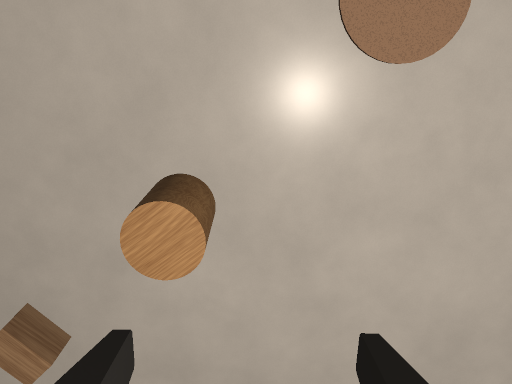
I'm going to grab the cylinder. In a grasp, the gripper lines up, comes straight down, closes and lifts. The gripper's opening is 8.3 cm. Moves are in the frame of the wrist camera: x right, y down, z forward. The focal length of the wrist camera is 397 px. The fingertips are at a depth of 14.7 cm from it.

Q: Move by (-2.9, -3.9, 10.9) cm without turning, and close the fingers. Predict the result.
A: A finger hits the cylinder on the way in.
